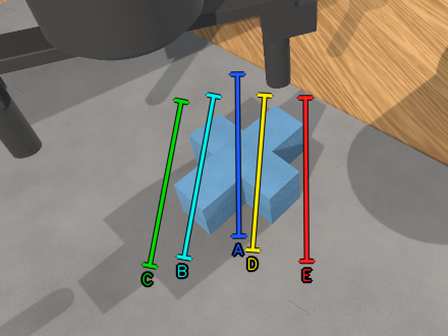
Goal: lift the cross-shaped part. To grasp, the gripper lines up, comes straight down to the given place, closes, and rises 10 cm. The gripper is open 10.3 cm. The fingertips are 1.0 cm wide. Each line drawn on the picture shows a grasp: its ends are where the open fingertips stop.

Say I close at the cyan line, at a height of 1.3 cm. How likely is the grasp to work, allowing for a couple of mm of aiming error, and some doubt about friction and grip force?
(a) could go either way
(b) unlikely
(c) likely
b
